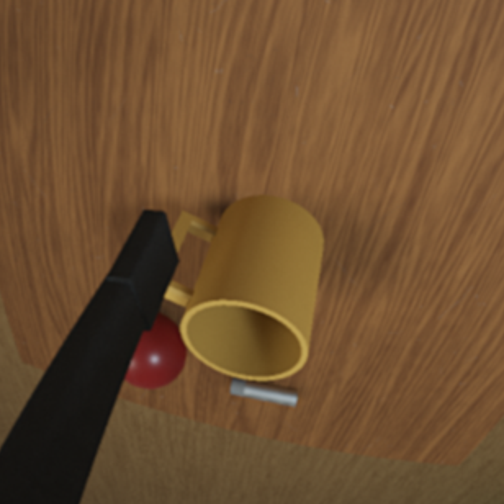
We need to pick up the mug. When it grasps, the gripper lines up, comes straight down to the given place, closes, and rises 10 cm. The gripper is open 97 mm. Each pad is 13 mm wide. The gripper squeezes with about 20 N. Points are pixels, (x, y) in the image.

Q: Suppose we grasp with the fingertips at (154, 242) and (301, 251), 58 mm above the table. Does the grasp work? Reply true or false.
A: false
